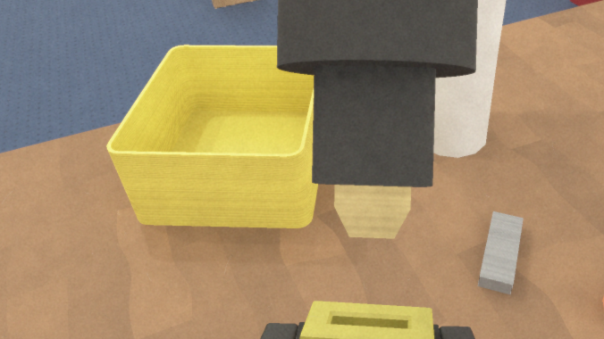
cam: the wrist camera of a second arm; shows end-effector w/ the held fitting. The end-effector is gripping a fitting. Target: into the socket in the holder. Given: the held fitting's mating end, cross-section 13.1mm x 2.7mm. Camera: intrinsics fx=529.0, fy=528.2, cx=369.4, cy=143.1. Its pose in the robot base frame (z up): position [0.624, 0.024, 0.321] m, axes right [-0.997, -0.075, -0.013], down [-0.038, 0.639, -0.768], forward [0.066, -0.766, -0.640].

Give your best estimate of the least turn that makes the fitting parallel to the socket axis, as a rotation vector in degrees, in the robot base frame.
[-9, -1, 0]

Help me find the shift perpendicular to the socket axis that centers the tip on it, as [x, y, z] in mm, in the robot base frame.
[0.0, 0.0, 0.0]

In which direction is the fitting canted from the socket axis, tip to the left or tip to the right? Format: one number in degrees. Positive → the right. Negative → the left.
0

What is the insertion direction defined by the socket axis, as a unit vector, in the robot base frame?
[0.00, 0.49, -0.87]

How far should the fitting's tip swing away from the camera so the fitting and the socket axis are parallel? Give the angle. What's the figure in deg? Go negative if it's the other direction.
9

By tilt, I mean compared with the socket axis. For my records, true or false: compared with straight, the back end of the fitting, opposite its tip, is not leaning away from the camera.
False
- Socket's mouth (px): [369, 319]
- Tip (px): [372, 236]
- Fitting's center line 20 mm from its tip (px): [374, 121]
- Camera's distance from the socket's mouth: 10.0 cm
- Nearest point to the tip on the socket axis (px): [371, 236]
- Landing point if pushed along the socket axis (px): [369, 319]
